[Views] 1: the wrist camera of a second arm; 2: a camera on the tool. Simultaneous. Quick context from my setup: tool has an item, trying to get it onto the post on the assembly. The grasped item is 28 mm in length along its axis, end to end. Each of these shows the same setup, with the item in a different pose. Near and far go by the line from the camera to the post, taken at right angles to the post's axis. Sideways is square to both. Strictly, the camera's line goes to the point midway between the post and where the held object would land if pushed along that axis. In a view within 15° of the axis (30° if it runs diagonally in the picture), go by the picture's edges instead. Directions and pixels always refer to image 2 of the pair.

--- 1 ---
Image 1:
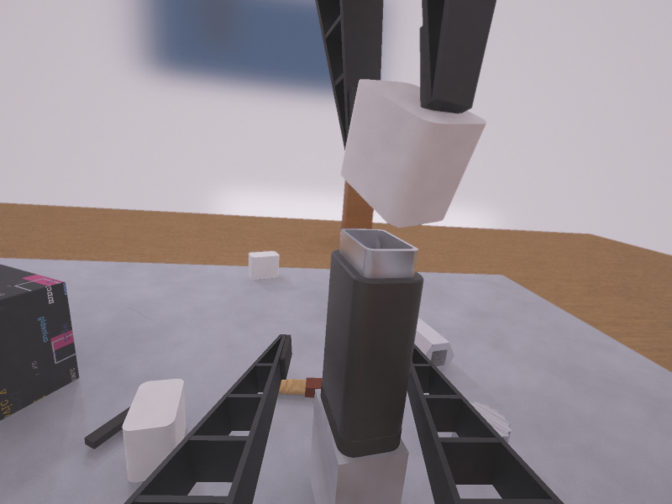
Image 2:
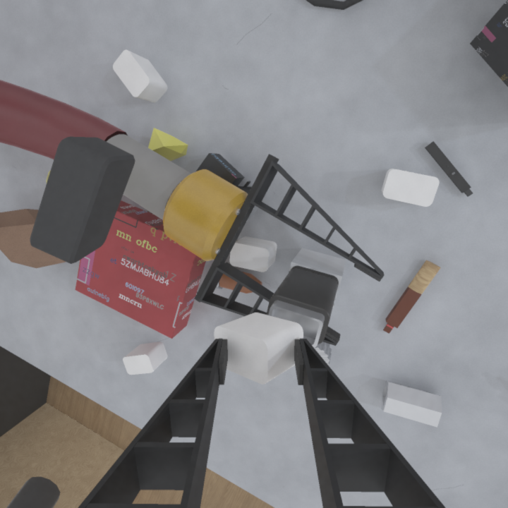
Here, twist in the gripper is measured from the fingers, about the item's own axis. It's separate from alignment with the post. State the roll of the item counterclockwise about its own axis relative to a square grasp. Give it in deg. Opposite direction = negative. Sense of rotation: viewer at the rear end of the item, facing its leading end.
0

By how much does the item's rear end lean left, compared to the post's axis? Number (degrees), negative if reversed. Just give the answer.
+23
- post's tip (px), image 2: (293, 326)
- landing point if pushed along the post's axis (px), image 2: (282, 323)

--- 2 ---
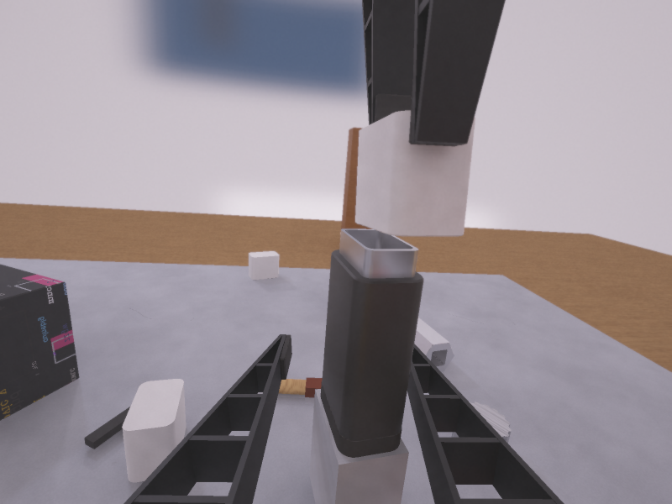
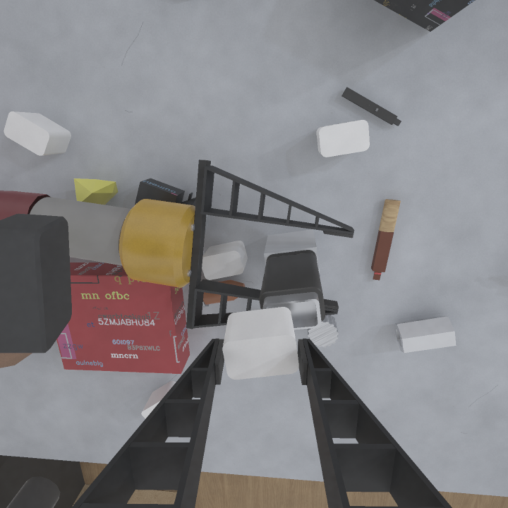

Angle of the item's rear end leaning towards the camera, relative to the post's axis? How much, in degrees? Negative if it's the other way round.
+2

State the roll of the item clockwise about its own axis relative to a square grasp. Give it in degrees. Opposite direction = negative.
-7

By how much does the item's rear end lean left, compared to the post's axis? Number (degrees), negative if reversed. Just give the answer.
-5
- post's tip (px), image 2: (292, 315)
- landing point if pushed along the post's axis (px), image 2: (261, 320)

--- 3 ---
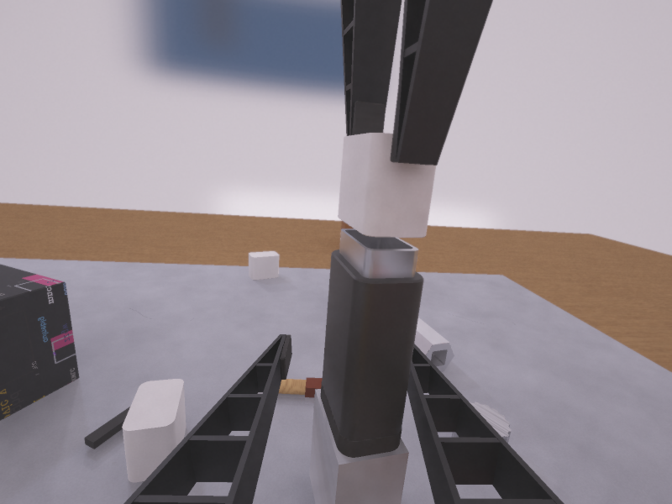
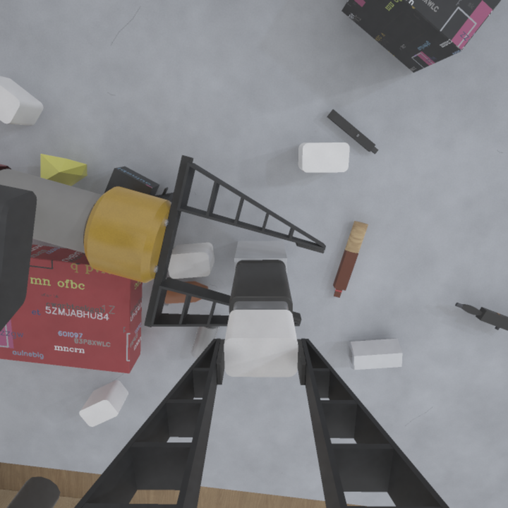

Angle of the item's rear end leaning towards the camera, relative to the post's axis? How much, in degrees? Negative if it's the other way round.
0

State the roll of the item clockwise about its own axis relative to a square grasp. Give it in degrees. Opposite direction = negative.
0

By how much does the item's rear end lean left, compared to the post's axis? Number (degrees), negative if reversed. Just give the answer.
0
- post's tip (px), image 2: (260, 322)
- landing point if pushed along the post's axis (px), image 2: (260, 322)

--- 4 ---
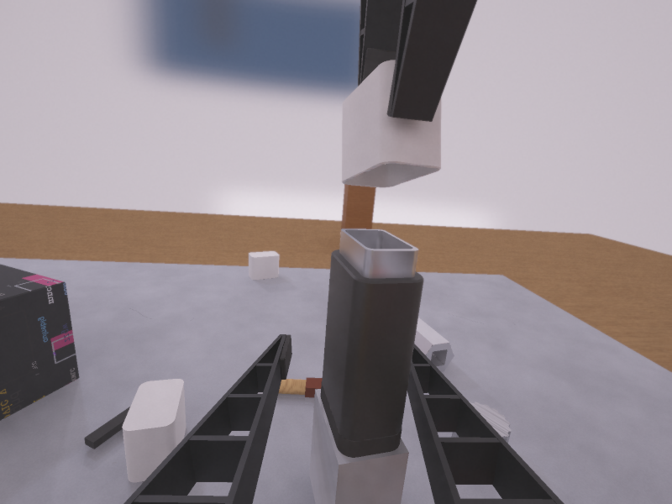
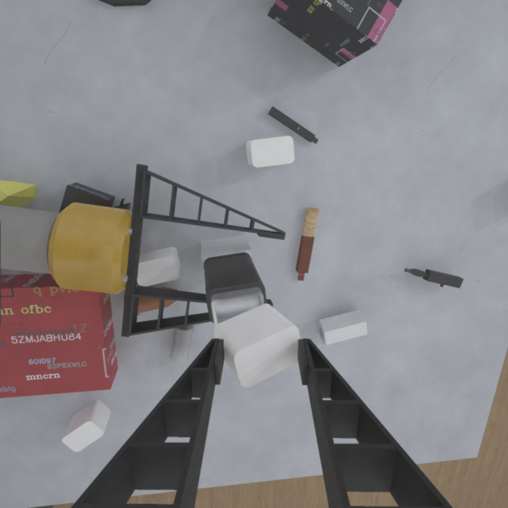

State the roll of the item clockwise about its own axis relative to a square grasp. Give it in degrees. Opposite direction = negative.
-13

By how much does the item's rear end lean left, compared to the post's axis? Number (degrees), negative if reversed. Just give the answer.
-16
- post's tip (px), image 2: (238, 310)
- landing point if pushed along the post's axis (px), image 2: (241, 312)

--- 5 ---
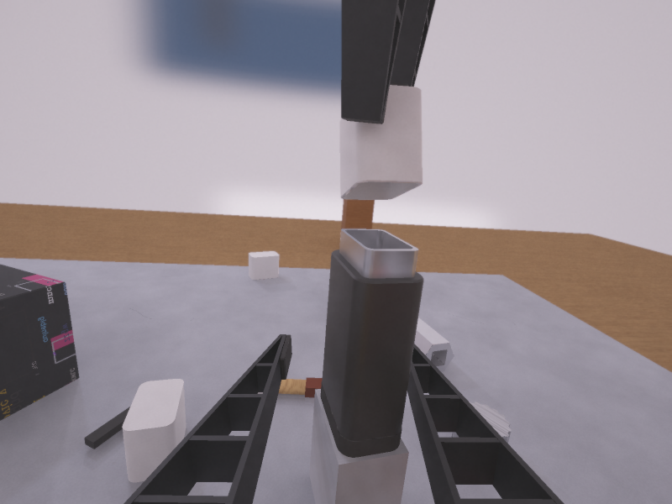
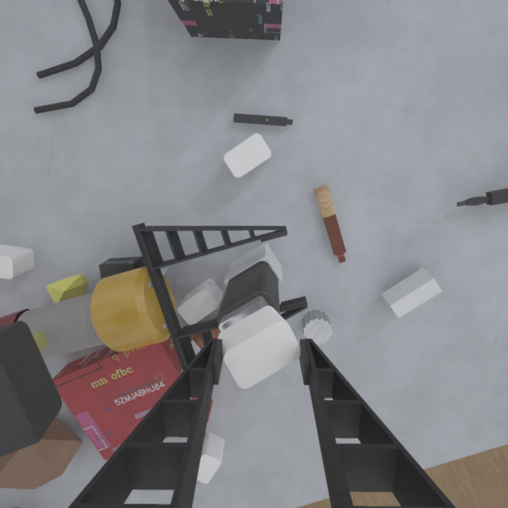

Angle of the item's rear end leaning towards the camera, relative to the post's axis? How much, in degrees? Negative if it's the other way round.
+11

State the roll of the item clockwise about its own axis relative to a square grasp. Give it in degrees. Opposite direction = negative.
-27

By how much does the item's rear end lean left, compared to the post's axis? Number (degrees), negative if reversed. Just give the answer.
-12
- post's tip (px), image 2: (247, 325)
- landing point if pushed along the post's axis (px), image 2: (253, 321)
